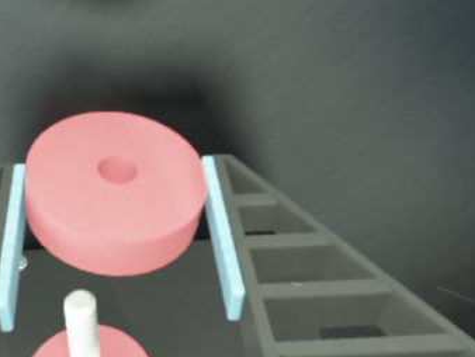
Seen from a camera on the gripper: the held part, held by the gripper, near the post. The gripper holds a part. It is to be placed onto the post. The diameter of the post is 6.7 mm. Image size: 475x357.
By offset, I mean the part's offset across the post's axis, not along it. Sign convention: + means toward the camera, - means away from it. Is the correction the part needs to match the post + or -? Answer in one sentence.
The correction is +.
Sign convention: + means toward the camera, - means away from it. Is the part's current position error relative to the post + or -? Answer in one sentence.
The error is -.
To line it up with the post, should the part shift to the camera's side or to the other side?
the camera's side
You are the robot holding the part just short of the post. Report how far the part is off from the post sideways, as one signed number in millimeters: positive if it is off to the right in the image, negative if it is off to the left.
+7.9 mm
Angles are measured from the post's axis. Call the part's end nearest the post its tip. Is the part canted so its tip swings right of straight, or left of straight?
Left
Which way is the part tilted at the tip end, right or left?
Left
